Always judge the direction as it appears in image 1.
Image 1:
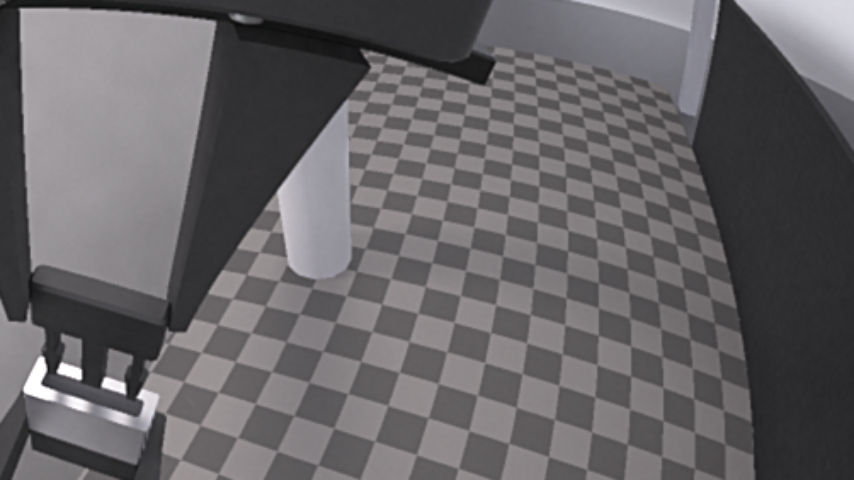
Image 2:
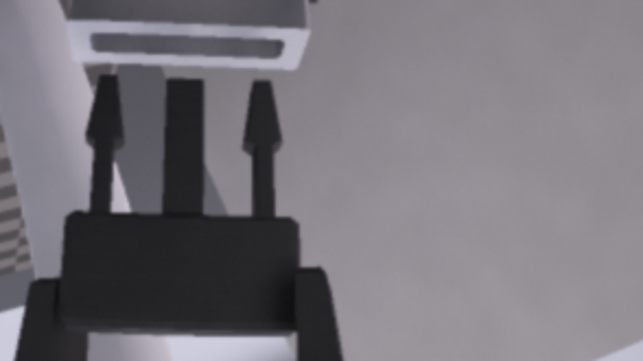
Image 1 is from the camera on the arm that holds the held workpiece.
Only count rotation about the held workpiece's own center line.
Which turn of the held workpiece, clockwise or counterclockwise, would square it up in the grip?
Counterclockwise

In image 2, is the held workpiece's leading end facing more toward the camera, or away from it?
Away
